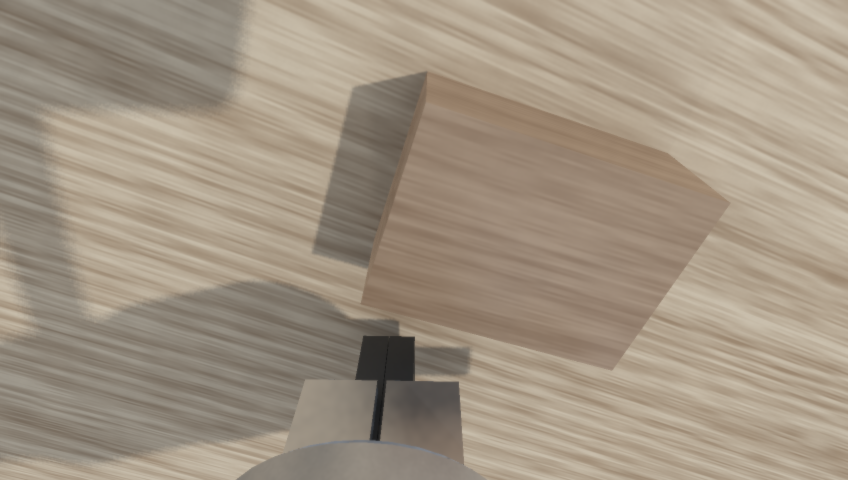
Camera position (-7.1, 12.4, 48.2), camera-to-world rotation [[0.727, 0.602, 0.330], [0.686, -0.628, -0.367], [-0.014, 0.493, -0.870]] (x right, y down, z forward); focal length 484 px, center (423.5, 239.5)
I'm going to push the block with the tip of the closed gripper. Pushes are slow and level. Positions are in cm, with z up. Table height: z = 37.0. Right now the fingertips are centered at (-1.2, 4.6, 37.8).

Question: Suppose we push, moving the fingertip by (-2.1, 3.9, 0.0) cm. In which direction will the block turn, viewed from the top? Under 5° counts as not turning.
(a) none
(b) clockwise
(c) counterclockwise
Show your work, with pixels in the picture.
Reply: The push goes from (390, 354) to (431, 219).
In the picture, it goes mostly up.
The center of mass is at (522, 224). Projected to the push's height, it's at (517, 212).
The push's line passes left of the center of mass.
Pushing up, left of the center of mass, turns it clockwise.
Answer: b
